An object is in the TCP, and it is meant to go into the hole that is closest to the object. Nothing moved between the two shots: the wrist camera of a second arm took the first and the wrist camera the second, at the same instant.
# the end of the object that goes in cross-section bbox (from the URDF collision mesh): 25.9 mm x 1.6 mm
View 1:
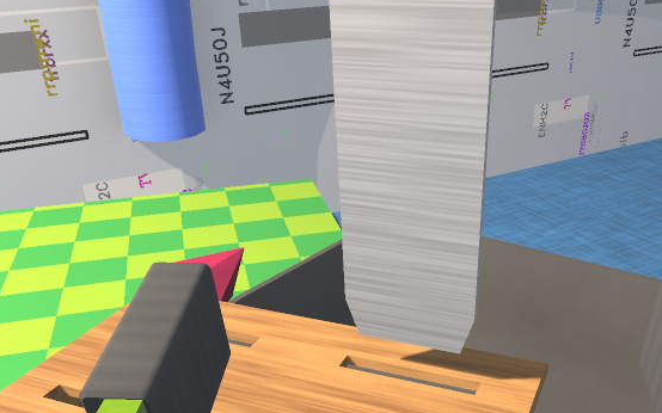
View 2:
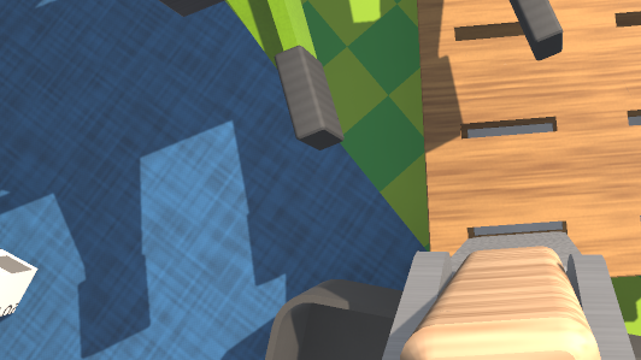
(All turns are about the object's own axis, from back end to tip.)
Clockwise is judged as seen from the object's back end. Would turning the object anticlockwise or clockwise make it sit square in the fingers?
clockwise
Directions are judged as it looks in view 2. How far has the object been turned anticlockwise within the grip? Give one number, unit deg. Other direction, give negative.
5
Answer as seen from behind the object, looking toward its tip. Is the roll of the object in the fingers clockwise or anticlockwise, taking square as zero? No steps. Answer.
anticlockwise
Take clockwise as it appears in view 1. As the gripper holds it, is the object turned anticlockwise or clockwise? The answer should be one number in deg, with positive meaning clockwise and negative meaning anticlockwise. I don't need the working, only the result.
-5
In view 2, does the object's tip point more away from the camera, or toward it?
away
